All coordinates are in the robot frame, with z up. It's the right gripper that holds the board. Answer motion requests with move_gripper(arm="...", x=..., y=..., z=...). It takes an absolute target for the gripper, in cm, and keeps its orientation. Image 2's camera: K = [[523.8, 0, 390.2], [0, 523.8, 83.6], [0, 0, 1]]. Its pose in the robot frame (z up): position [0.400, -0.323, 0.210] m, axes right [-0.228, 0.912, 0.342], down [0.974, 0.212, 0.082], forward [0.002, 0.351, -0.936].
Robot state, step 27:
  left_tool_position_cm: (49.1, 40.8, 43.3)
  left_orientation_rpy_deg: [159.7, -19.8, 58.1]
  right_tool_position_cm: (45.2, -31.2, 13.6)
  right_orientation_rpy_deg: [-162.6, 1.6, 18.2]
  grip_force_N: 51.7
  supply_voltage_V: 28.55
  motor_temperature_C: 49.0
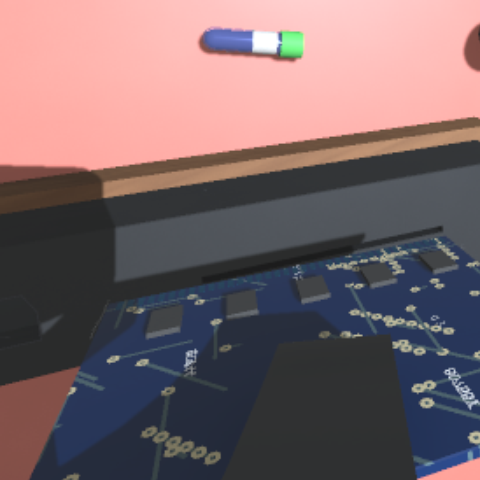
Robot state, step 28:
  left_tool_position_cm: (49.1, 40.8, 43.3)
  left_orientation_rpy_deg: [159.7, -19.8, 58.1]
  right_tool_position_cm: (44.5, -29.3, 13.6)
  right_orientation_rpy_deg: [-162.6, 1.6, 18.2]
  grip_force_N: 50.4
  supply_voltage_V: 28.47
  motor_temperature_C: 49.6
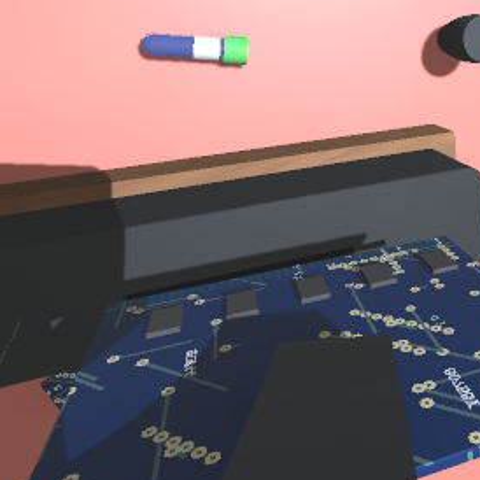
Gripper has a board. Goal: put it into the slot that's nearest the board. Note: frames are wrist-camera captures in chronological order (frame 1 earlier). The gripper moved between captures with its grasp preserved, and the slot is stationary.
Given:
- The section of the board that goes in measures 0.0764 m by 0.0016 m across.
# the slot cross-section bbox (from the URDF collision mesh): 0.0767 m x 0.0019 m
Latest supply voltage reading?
28.47 V
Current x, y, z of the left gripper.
(49.1, 40.8, 43.3)
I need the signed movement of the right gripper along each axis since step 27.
(-0.7, 1.9, 0.0)
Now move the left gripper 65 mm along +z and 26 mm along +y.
move_gripper(arm="left", x=49.1, y=43.4, z=49.8)
